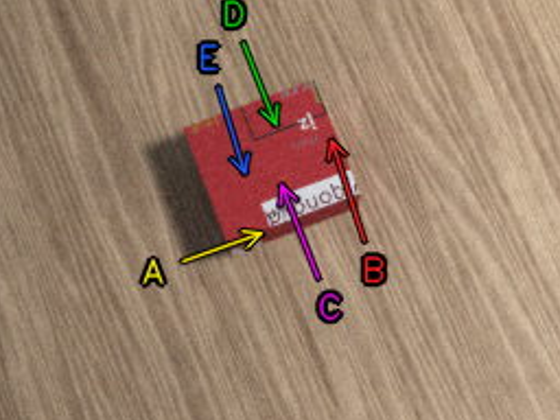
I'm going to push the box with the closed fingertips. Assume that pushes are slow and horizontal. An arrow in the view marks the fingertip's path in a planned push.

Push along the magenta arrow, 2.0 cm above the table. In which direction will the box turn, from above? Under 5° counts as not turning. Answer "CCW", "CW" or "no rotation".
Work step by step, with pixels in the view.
The push goes from (318, 278) to (281, 186).
In the view, it goes mostly up.
The center of mass is at (272, 168). Projected to the push's height, it's at (271, 163).
The push's line passes through the center of mass.
Pushing up, through the center of mass, slides it with almost no turn.
Answer: no rotation
